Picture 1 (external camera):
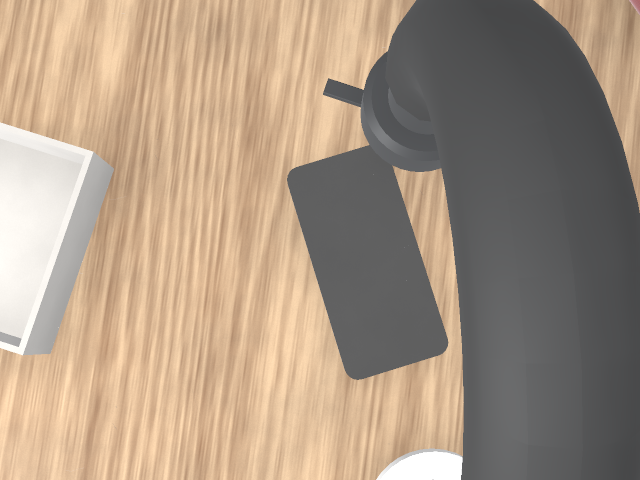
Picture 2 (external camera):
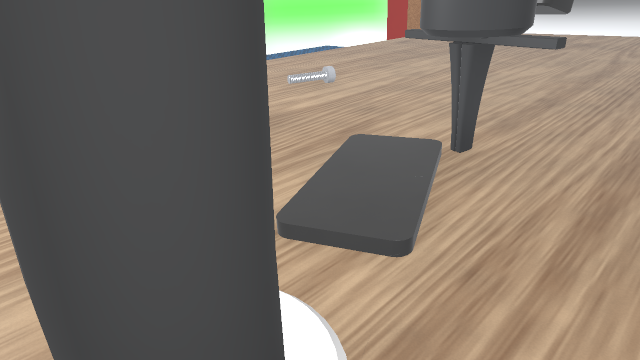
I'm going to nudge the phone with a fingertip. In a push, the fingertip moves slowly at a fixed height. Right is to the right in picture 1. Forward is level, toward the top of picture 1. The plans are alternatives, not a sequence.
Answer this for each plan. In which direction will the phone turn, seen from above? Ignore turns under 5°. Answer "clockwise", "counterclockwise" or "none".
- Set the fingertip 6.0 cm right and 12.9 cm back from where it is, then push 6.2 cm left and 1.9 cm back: clockwise
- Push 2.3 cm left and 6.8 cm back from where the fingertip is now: counterclockwise
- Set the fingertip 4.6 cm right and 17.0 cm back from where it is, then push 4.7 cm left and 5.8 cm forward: none
